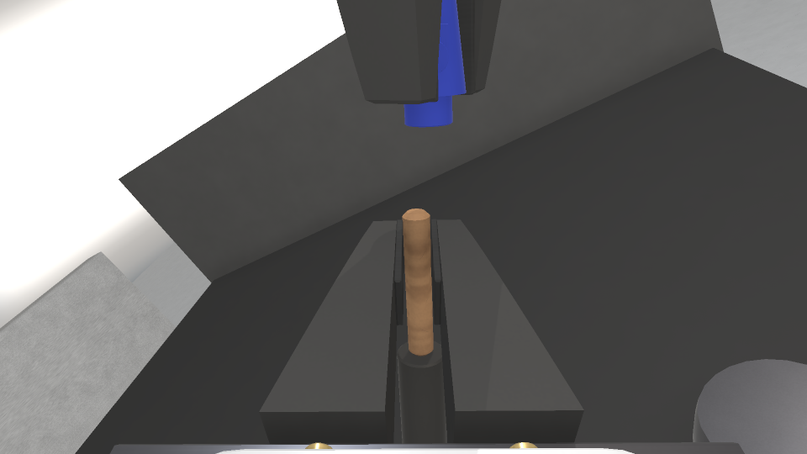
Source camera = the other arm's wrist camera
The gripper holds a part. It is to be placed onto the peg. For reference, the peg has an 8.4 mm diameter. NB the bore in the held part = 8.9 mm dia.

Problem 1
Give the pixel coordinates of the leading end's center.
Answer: [428, 123]
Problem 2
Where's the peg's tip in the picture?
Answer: [415, 211]
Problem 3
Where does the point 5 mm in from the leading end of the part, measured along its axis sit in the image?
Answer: [428, 105]
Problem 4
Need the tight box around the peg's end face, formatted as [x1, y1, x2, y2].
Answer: [406, 208, 424, 214]
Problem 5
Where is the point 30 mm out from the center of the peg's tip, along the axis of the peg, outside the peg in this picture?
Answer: [412, 109]
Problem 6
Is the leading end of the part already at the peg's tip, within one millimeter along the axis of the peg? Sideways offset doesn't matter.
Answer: No
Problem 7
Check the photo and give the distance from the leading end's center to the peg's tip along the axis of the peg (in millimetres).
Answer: 25.8
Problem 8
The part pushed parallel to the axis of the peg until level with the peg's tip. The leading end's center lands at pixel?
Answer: [430, 211]
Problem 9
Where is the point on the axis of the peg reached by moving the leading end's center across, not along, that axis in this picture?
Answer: [412, 124]
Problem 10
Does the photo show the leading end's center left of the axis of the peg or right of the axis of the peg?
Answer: Right
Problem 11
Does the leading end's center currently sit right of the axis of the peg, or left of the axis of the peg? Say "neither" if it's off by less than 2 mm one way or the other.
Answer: Right
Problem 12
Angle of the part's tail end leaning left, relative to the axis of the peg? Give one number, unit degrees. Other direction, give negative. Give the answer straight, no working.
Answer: 0
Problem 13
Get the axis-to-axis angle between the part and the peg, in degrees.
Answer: 0
